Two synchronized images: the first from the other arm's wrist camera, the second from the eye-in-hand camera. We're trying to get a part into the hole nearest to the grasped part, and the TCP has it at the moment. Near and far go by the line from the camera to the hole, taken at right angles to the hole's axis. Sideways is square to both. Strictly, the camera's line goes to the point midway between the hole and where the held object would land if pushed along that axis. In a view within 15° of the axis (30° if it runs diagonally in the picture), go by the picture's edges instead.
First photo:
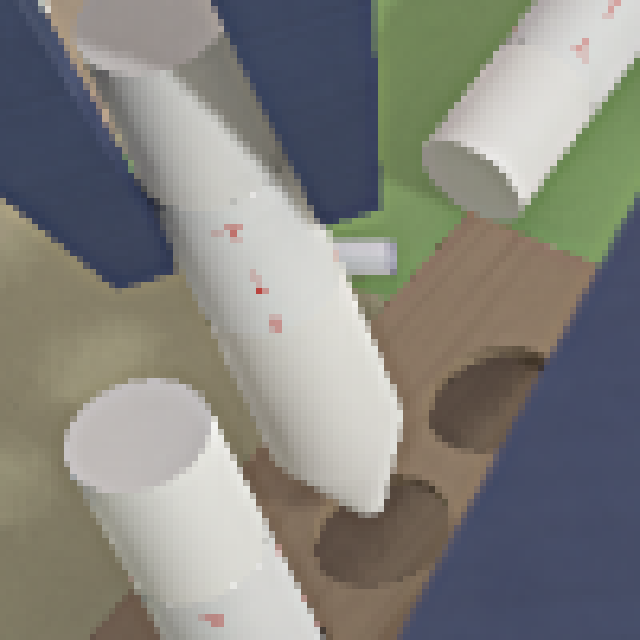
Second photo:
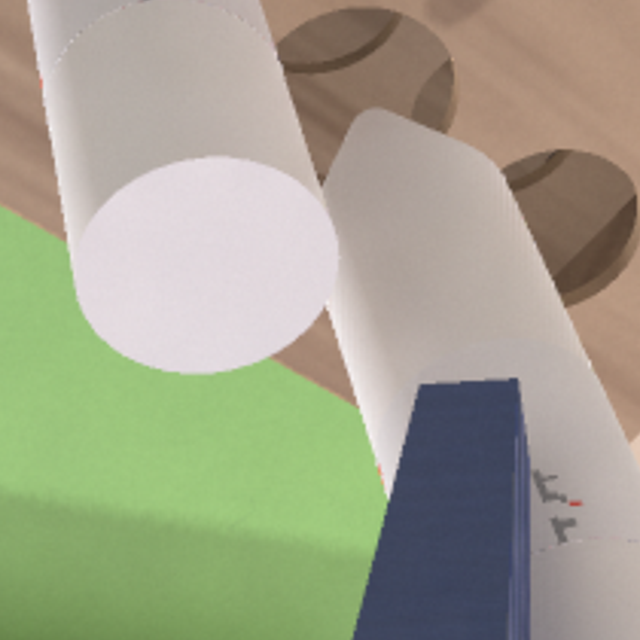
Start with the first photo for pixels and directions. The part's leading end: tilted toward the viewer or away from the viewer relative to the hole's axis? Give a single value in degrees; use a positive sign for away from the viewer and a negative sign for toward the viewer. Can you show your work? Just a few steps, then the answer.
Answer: Leading end at (368, 502)
50 mm back along its center line: (192, 109)
If it were straight, that would be at (190, 112)
The difference has a component of 2.2 px away from the viewer
At about 8.94 px/mm, that's 2.2 / 8.94 = 0.2 mm
Its back end leans asin(0.2 / 50) = 0° that way
Final answer: 0
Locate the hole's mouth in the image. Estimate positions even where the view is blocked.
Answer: (380, 530)
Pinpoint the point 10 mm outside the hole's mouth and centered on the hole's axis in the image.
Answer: (349, 462)
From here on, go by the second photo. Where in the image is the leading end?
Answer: (374, 129)
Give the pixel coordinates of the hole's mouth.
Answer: (356, 100)
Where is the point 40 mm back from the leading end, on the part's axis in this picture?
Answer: (545, 568)
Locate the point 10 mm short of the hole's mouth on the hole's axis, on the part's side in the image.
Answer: (389, 186)
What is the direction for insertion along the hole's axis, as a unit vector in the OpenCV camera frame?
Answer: [-0.31, -0.58, 0.75]
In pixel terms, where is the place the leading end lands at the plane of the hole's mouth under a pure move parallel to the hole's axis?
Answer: (362, 99)
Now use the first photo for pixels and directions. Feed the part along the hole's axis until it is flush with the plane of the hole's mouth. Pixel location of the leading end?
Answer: (379, 527)
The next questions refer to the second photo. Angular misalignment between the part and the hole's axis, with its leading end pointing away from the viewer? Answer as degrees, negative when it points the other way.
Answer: 0
